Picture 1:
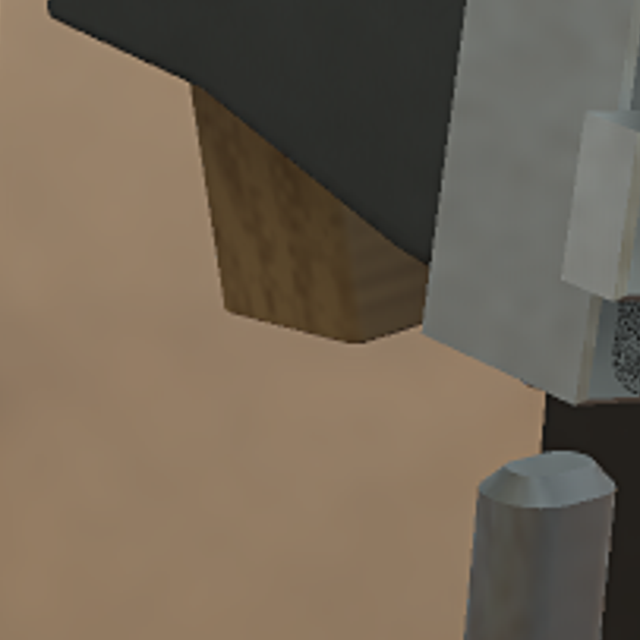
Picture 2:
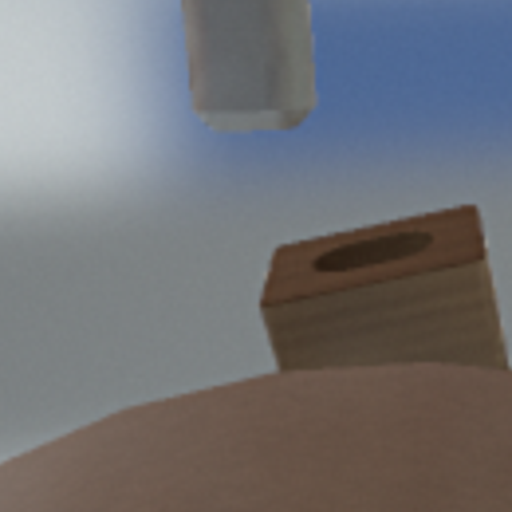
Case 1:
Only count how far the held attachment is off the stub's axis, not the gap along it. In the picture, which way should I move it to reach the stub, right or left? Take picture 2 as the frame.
left

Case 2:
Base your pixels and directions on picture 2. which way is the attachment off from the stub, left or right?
right

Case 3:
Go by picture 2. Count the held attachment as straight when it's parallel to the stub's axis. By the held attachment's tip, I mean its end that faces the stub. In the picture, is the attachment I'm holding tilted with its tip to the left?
Yes

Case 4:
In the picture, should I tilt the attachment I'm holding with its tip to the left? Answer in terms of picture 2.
No

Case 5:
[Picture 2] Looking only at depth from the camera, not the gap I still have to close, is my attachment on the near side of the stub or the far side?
It's on the far side.

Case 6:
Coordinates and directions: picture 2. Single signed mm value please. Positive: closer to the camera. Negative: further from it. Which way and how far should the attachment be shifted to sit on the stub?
5.9

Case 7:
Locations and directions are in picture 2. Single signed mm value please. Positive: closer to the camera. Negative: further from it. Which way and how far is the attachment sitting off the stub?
-5.9

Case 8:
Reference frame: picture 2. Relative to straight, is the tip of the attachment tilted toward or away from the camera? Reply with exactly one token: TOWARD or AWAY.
TOWARD

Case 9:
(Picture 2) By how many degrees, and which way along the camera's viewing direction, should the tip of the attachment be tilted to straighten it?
7° away from the camera
